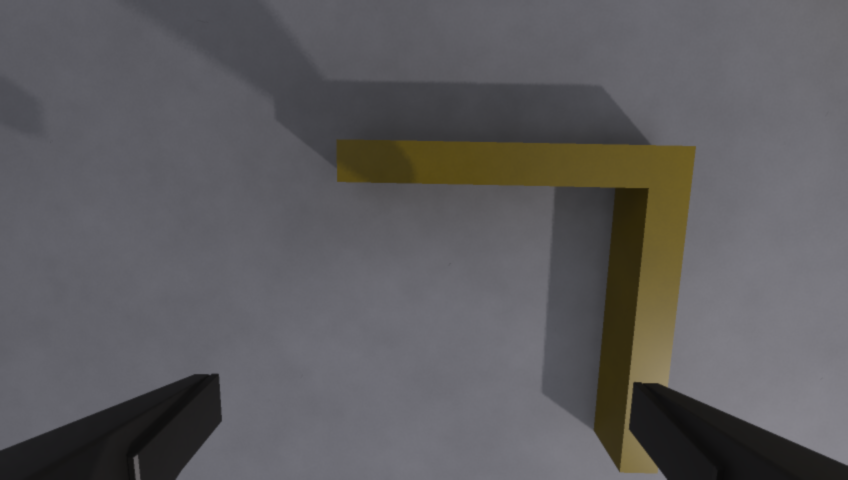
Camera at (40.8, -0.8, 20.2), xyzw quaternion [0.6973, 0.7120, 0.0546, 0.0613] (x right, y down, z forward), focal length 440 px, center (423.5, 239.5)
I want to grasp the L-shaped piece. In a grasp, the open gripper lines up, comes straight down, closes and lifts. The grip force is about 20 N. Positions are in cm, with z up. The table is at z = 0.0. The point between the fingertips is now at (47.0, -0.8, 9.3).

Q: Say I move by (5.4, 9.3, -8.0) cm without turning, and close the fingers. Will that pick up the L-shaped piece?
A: Yes.

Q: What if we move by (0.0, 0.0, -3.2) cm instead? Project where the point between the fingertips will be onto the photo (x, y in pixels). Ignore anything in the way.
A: (426, 351)

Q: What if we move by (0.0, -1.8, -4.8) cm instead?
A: (378, 332)

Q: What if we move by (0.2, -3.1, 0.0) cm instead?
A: (308, 404)

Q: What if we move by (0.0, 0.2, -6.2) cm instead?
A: (432, 321)

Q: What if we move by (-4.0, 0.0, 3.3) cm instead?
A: (427, 288)

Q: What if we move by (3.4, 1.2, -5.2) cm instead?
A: (454, 412)

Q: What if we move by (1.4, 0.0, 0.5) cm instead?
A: (423, 463)
